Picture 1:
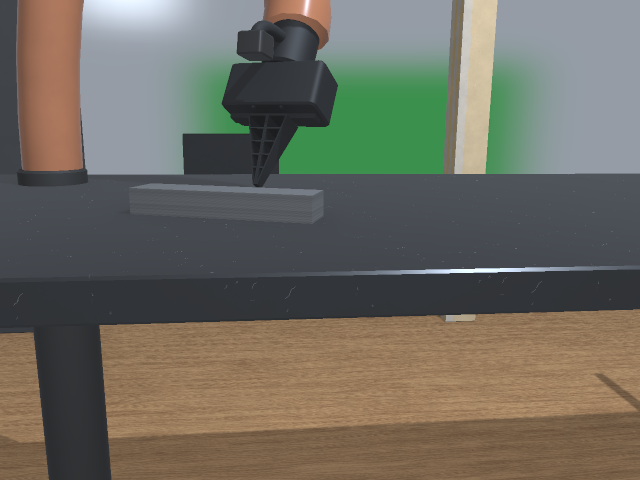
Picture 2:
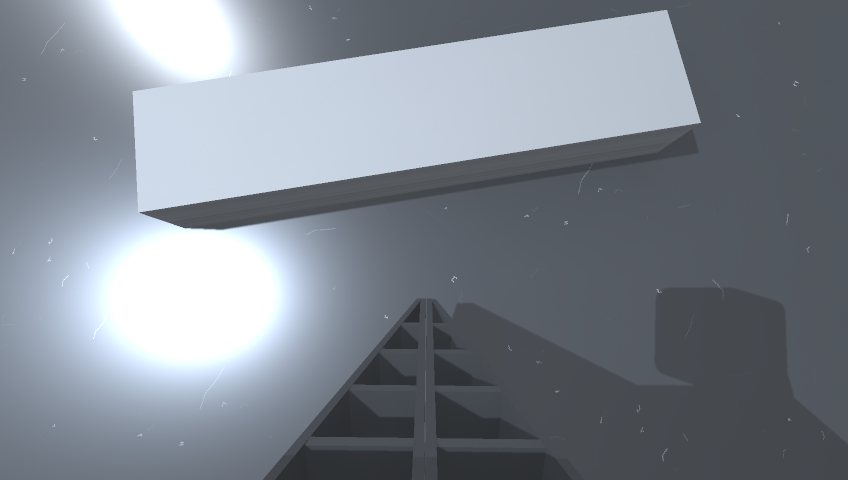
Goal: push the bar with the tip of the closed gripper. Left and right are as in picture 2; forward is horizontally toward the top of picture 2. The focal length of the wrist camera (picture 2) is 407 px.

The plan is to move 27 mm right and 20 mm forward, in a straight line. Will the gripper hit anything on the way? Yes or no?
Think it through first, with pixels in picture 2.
Path of the gripper's tip: (426, 313) to (511, 249)
Height above the table: 21 mm to 21 mm
Nothing is in the way.
Answer: No

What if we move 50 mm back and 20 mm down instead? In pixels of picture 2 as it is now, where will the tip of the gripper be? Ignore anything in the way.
(426, 462)

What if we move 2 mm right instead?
(433, 313)

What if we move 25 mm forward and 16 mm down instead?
(426, 241)

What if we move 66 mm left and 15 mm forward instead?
(217, 266)
